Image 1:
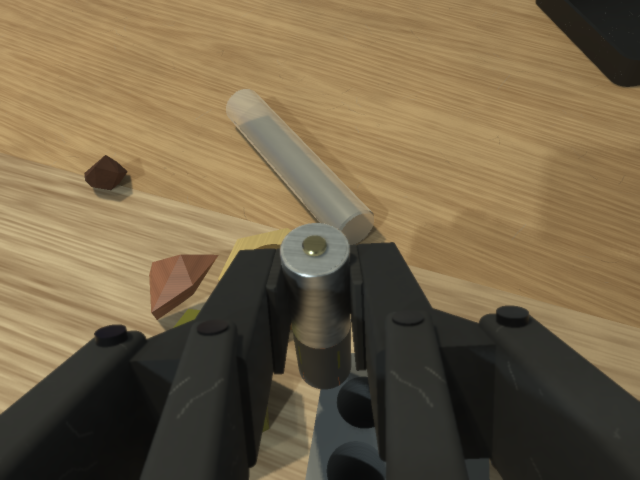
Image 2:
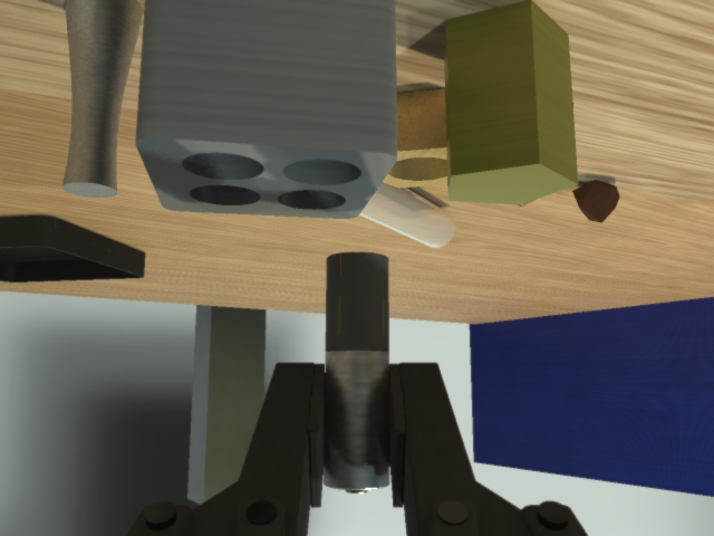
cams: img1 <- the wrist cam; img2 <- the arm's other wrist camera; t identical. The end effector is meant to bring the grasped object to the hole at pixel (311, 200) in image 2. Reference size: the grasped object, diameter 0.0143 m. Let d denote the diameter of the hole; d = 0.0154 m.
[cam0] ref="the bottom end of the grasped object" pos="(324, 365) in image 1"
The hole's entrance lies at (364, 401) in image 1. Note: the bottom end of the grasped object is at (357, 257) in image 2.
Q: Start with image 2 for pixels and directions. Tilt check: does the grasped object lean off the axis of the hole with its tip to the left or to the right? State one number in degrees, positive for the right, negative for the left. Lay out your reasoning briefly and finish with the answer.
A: Tip at (357, 257)
50 mm back along its center line: (356, 485)
If it were straight, that would be at (357, 485)
The difference has a component of 1.0 px to the left
At about 4.65 px/mm, that's 1.0 / 4.65 = 0.2 mm
Its back end leans asin(0.2 / 50) = 0° that way
Answer: 0

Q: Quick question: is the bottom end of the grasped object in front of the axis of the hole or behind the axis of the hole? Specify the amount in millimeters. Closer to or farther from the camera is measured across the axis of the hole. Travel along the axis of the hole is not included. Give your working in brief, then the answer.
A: Image 2: tip at (357, 257), hole at (311, 200)
Image 1: tip at (324, 365), hole at (364, 401)
Let g be the gap along the axis, d the offset away from image 2's camera, and s the offset to the right in image 2
s ≈ 10.5 mm
In image 2 it looks 12.8 mm out along the axis: 0.96 g + 0.28 d - 0.01 s = 12.8
In image 1 it looks 9.0 mm out along the axis: 0.42 g + 0.91 d - 0.05 s = 9.0
Solving: g = 12.0 mm, d = 4.9 mm
Answer: Behind, 4.9 mm

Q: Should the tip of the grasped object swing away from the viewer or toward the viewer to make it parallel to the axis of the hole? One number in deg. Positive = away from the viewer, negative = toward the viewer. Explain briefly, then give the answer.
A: Tip at (357, 257)
50 mm back along its center line: (356, 485)
If it were straight, that would be at (357, 485)
The difference has a component of 0.0 px away from the viewer
At about 0.74 px/mm, that's 0.0 / 0.74 = 0.0 mm
Its back end leans asin(0.0 / 50) = 0° that way
Answer: 0

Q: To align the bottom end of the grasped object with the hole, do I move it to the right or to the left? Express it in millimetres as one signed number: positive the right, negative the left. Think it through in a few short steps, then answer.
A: Tip at (357, 257), hole at (311, 200)
Gap along the axis ≈ 12.0 mm
Pushed straight in, it lands at (357, 206)
Its miss has a component of 45.9 px to the right
Scale that way ≈ 4.38 px/mm
Offset = 45.9 / 4.38 = 10.5 mm
Answer: -10.5
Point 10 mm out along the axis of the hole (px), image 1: (364, 385)
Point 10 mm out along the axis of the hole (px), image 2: (311, 243)
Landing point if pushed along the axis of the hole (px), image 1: (326, 385)

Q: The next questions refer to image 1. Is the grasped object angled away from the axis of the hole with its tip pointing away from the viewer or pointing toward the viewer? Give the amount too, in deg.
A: 0 deg
